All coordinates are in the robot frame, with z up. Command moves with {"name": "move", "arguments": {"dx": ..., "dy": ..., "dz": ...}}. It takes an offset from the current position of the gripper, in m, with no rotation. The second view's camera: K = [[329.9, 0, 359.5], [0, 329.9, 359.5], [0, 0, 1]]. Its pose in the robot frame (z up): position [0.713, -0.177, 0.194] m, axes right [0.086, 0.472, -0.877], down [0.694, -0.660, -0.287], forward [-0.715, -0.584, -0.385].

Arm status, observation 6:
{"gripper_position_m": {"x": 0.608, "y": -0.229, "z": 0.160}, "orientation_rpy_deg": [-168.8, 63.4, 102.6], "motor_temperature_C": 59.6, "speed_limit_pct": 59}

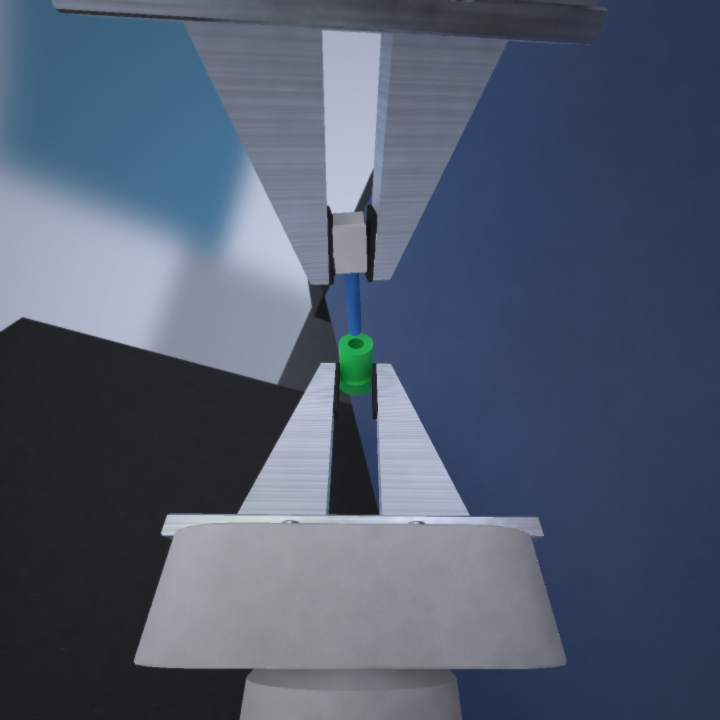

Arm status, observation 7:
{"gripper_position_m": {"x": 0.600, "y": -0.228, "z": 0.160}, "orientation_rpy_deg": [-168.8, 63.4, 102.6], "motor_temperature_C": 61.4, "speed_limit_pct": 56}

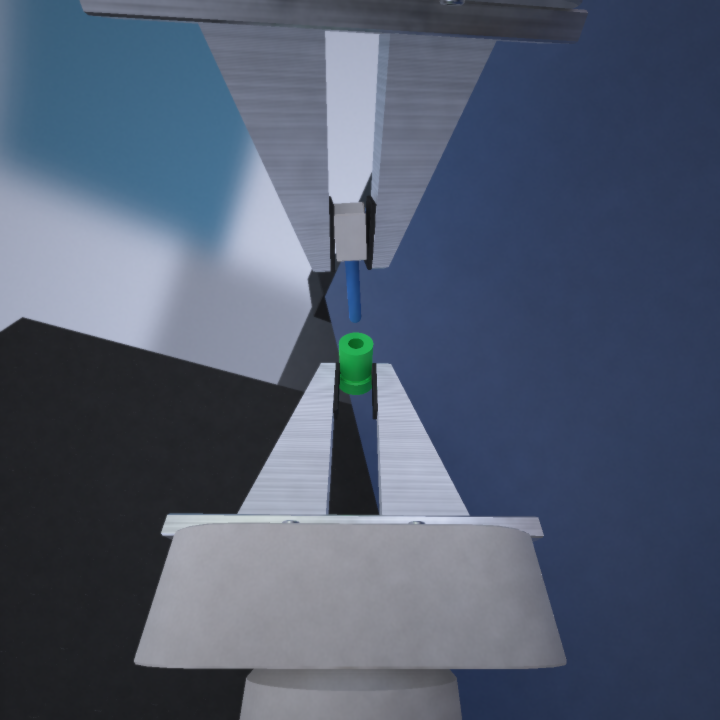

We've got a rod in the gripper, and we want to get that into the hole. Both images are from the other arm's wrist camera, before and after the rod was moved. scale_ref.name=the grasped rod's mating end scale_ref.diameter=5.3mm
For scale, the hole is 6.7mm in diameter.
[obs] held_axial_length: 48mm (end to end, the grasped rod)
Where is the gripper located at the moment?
{"x": 0.600, "y": -0.228, "z": 0.160}
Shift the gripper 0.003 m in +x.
{"name": "move", "arguments": {"dx": 0.003, "dy": 0.000, "dz": 0.000}}
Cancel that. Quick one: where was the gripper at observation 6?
{"x": 0.608, "y": -0.229, "z": 0.160}
